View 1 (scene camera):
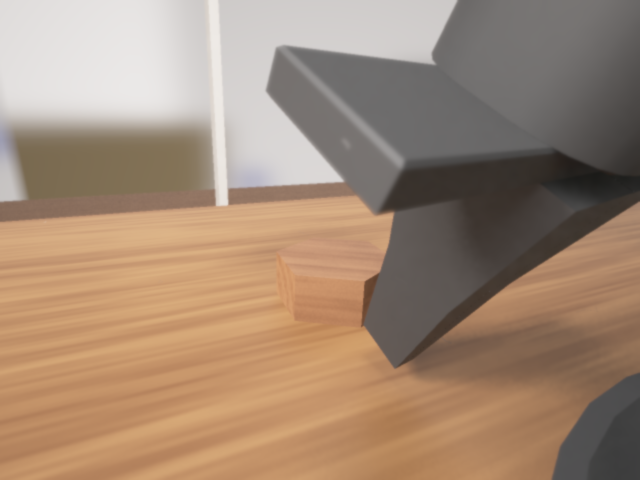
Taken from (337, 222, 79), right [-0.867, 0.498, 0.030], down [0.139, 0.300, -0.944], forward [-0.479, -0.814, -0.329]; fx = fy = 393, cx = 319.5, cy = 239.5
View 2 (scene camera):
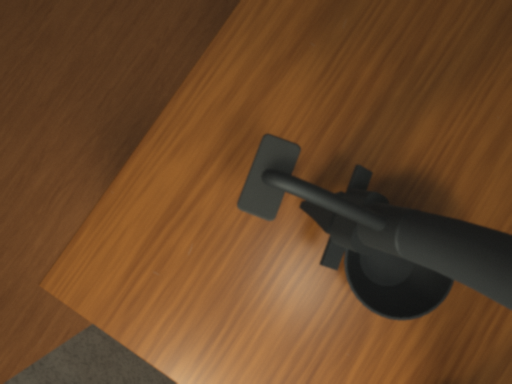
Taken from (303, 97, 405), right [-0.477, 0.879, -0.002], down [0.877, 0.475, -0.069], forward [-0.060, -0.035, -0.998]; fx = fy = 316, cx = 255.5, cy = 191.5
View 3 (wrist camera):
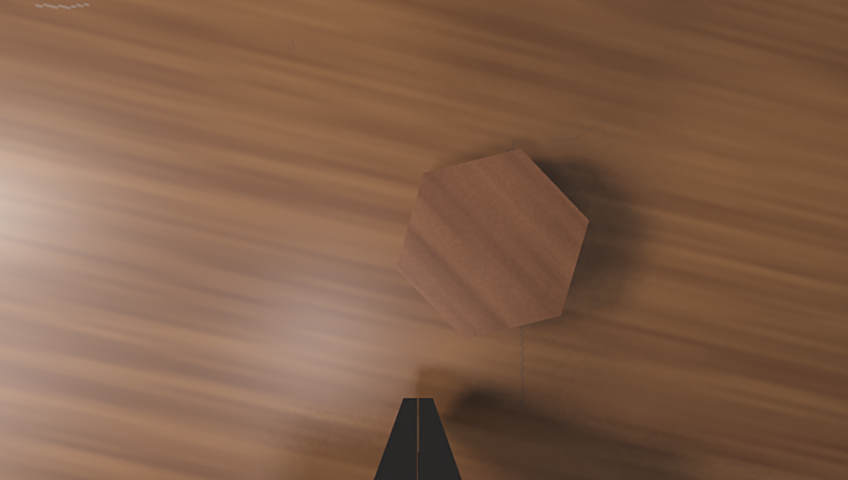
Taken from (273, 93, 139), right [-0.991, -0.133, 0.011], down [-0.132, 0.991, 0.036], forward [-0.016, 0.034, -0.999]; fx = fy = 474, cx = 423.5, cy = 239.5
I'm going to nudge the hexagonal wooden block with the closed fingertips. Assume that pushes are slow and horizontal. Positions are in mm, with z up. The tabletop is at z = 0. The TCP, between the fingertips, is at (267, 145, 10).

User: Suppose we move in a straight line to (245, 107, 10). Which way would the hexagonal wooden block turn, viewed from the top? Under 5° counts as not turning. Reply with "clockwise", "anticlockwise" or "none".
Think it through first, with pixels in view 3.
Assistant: The push goes from (418, 414) to (515, 289).
In view 3, it goes mostly up.
The center of mass is at (487, 243).
The push's line passes right of the center of mass.
Pushing up, right of the center of mass, turns it counterclockwise.
Answer: anticlockwise

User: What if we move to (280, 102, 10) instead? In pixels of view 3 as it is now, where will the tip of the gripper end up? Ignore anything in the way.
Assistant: (390, 254)
